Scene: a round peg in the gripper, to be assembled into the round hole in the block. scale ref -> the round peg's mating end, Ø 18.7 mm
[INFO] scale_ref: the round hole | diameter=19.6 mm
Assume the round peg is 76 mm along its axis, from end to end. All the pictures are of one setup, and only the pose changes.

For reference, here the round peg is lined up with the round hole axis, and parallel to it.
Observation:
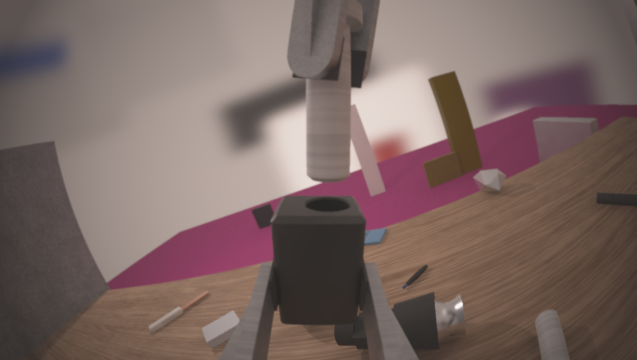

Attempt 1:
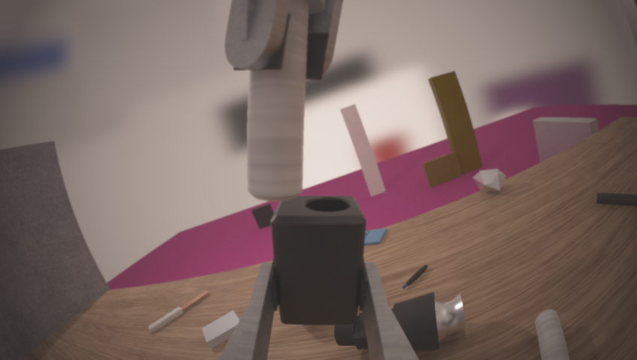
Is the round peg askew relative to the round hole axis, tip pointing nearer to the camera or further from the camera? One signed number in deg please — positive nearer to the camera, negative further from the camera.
2.2
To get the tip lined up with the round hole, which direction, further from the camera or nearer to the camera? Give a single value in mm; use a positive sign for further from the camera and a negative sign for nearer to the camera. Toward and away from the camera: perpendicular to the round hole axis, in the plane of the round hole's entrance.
22.8

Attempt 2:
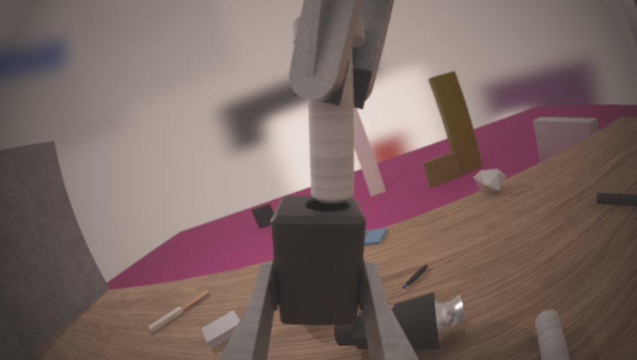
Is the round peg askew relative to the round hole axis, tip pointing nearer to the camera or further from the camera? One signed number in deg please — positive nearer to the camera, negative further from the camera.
-2.3
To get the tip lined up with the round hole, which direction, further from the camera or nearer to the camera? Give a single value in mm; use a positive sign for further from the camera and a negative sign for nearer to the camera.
-0.3

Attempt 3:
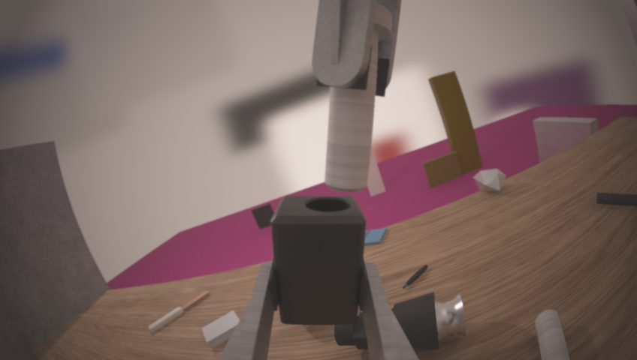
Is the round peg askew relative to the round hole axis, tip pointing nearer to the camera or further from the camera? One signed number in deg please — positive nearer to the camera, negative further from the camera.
-2.1

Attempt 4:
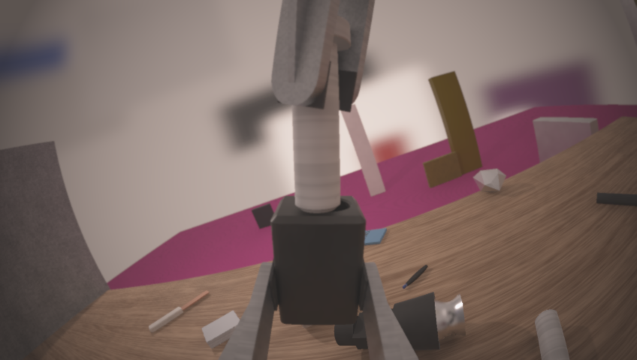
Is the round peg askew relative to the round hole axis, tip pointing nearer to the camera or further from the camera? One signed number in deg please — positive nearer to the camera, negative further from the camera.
2.0
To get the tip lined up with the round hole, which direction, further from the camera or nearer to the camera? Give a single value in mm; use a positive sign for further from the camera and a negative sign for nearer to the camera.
6.4

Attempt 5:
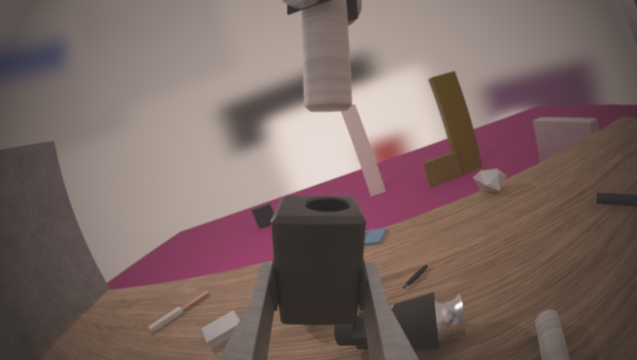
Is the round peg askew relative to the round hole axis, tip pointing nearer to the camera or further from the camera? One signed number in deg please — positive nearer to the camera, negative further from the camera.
0.7
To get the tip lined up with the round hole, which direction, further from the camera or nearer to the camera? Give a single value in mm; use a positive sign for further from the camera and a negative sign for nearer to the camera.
6.4

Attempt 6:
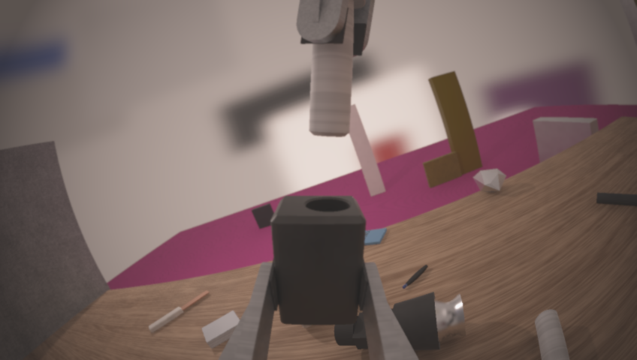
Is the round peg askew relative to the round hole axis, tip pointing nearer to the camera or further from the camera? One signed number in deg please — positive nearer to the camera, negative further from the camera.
-1.4
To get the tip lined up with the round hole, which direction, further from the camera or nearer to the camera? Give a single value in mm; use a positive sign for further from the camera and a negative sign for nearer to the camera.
-10.4

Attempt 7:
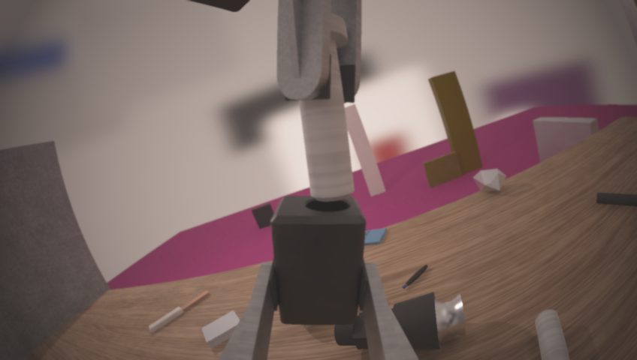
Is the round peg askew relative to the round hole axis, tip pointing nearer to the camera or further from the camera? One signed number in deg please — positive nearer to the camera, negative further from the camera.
3.3
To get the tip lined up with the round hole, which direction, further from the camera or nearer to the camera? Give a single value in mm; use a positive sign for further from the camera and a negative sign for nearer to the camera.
1.7
